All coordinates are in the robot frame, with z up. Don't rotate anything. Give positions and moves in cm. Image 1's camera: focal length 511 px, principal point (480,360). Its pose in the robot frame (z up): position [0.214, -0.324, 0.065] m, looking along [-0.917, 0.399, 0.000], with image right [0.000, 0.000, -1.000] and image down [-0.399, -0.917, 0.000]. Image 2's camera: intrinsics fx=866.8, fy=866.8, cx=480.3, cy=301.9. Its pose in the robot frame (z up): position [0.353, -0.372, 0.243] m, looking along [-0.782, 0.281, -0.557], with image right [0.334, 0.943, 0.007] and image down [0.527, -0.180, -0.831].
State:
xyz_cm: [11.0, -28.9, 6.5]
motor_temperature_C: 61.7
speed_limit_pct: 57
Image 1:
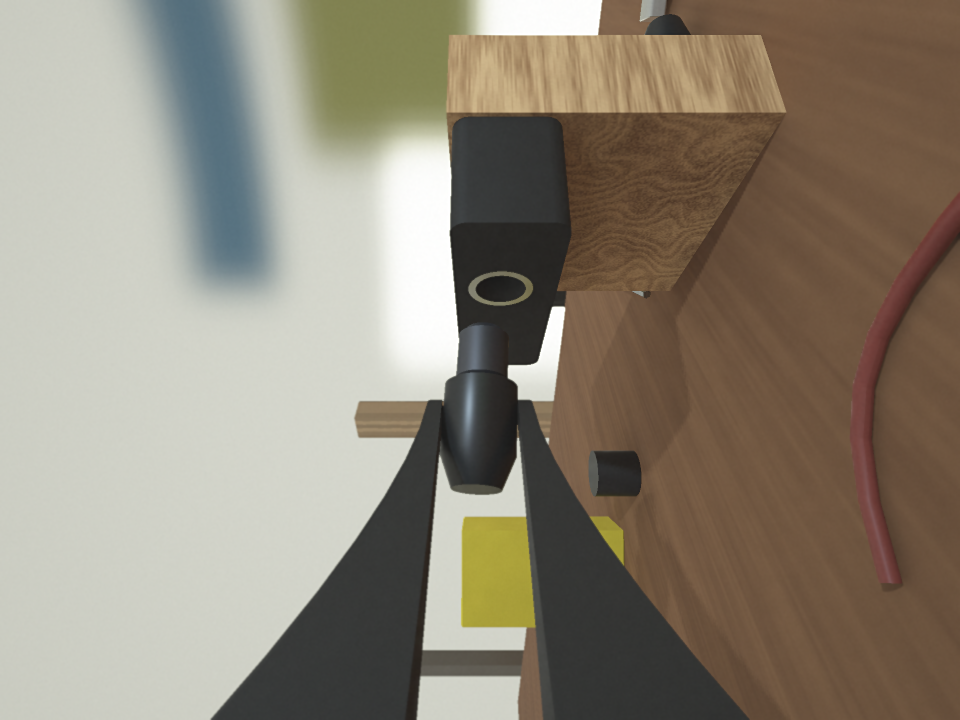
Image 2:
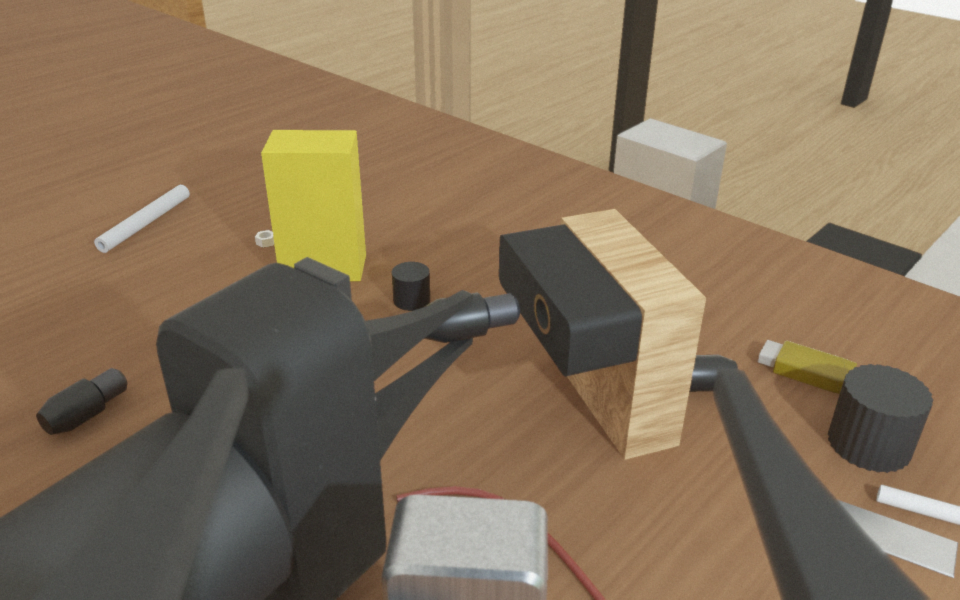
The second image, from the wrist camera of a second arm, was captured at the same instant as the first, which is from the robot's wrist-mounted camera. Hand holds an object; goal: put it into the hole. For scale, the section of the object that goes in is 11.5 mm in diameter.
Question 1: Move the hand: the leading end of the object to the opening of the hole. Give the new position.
[11.2, -27.9, 6.1]
